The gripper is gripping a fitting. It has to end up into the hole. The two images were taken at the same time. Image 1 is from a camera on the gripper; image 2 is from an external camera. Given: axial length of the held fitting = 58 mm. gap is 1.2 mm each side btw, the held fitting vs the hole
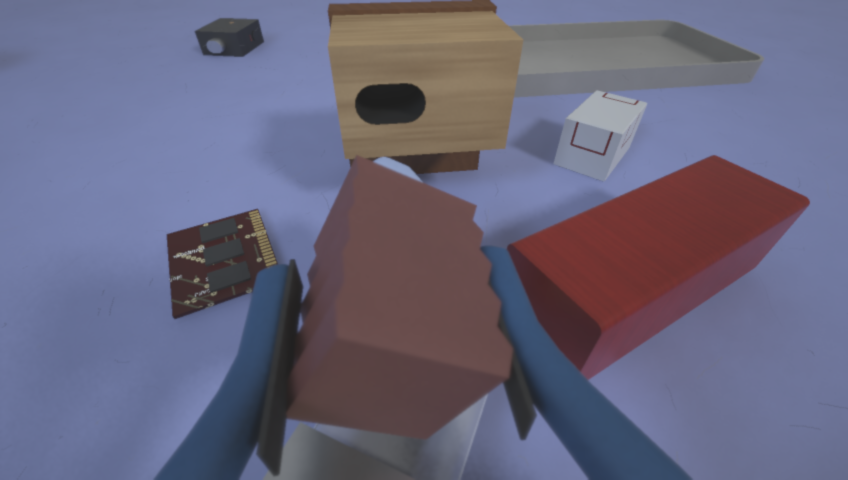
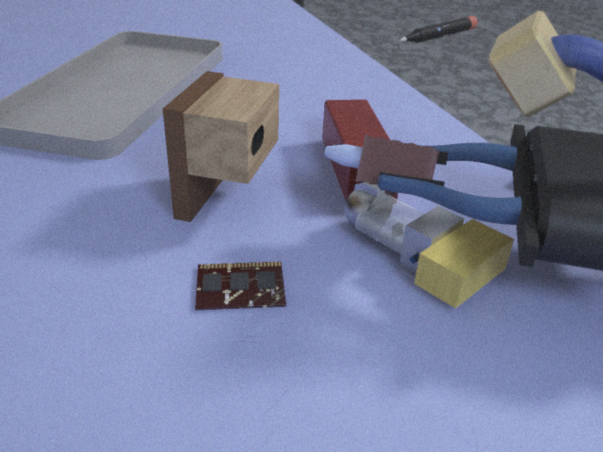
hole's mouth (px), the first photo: (390, 104)
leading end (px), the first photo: (393, 170)
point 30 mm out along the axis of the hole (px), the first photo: (398, 150)
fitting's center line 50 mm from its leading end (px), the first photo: (391, 345)
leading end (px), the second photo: (327, 151)
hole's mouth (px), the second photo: (257, 140)
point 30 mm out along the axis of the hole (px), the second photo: (308, 147)
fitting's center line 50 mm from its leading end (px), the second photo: (416, 169)
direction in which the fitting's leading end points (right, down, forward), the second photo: [-0.94, -0.22, 0.25]
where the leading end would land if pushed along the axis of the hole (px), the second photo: (256, 140)
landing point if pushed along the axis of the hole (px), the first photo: (383, 102)
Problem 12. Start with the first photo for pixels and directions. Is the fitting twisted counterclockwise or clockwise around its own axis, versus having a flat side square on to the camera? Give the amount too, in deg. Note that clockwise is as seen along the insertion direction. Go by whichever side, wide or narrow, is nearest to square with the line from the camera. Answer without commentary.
clockwise, 24.8°
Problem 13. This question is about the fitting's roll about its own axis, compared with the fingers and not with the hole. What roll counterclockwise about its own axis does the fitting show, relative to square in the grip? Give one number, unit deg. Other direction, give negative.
-28.1
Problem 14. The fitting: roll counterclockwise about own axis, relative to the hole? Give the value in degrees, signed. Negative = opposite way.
-28.1
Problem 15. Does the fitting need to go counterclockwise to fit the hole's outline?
Yes
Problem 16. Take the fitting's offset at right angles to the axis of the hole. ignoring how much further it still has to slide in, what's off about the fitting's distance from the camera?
it's too close
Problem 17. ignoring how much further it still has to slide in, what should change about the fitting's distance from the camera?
make it farther
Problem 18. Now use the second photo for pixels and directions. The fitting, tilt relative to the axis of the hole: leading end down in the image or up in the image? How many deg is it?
up, 2.3°
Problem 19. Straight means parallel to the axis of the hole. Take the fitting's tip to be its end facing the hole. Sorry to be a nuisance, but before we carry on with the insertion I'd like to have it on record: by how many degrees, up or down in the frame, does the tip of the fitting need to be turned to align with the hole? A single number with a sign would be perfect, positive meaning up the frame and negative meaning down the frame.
-2.3°
